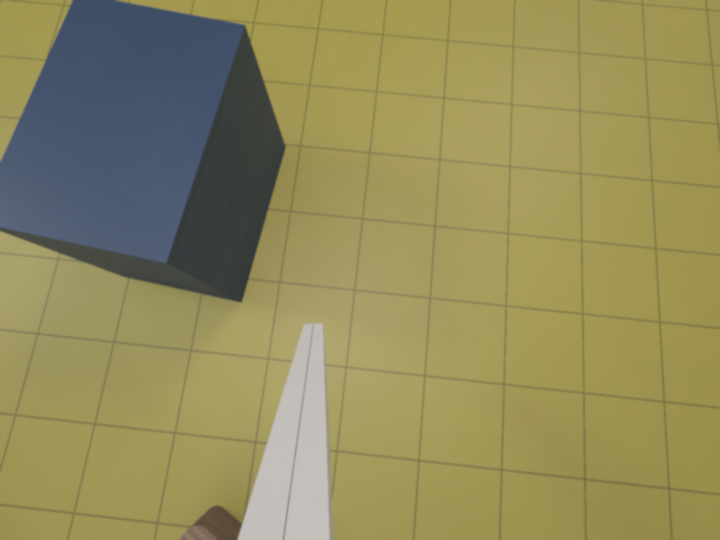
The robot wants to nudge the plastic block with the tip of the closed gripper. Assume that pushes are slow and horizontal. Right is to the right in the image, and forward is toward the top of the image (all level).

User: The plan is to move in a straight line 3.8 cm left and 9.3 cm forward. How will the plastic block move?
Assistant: It slides, and turns counterclockwise by about 20° (seen from above).

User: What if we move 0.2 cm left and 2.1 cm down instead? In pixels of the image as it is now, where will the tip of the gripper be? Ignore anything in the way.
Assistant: [316, 339]

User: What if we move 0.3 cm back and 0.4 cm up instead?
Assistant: [313, 343]

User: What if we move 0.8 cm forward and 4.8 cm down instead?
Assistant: [327, 323]
